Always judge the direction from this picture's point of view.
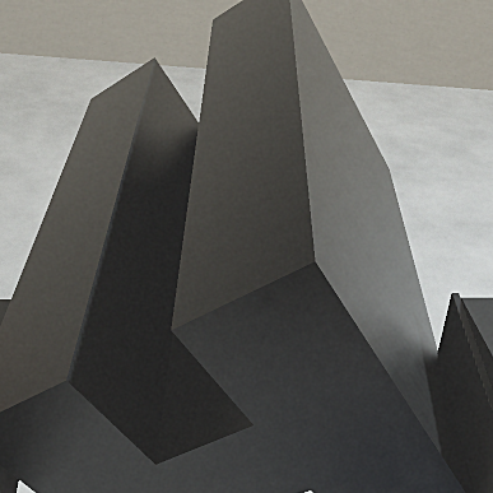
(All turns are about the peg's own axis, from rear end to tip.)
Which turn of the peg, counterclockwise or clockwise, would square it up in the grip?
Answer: clockwise
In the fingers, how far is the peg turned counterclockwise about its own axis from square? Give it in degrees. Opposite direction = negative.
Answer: 31
